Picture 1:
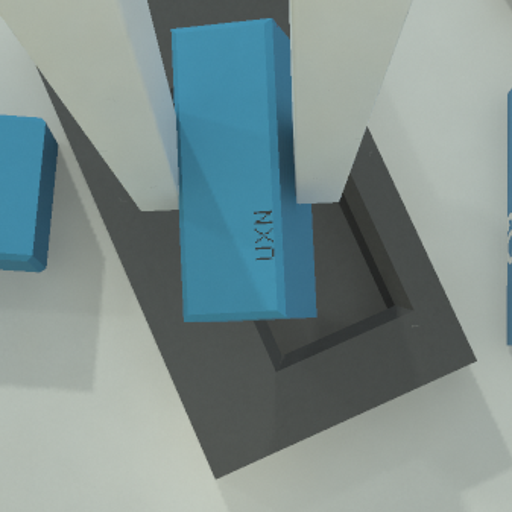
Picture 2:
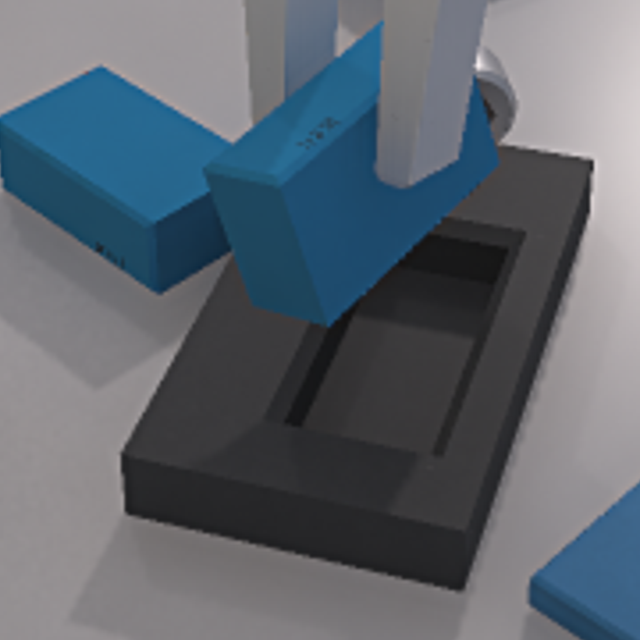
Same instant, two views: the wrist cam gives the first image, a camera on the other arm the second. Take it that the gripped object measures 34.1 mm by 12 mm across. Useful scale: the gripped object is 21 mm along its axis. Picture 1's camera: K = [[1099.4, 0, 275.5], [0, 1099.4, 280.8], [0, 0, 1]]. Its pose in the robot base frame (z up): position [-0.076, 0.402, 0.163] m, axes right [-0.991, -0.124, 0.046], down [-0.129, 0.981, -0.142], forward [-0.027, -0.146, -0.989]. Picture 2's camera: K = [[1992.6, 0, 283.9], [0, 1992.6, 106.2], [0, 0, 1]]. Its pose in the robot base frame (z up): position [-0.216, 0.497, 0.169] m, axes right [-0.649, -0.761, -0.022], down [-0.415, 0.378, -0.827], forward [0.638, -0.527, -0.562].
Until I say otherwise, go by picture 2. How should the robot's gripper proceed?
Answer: Tilt the gripped object's tail end 16° to the right and 5° toward the viewer, pivoting on its leading end. Twist it 22° anticlockwise, as seen from its tail end. Move the gripped object 2.7 mm to the right. Then guide it straight in.
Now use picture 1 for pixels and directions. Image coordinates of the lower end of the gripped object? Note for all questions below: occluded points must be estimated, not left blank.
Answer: (266, 190)
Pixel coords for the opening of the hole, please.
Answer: (282, 202)
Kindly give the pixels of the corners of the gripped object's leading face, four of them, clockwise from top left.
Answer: (223, 72), (299, 64), (311, 311), (234, 315)
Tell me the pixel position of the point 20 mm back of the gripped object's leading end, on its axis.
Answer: (227, 170)
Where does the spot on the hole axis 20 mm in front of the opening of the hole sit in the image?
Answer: (290, 168)
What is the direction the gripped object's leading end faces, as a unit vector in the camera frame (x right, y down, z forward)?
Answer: [0.22, 0.03, 0.98]
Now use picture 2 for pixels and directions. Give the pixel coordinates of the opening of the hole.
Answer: (402, 319)
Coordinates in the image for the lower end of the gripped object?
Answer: (381, 238)
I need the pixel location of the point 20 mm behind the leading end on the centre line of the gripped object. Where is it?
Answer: (335, 97)
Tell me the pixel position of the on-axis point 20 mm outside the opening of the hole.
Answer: (404, 188)
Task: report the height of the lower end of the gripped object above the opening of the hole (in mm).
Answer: 11.9 mm
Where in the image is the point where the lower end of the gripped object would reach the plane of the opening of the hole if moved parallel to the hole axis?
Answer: (380, 314)
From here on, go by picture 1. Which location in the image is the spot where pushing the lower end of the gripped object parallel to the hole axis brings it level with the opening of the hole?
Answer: (263, 209)
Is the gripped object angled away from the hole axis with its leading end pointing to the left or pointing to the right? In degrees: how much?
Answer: right, 15°
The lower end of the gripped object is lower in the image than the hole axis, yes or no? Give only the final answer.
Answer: yes
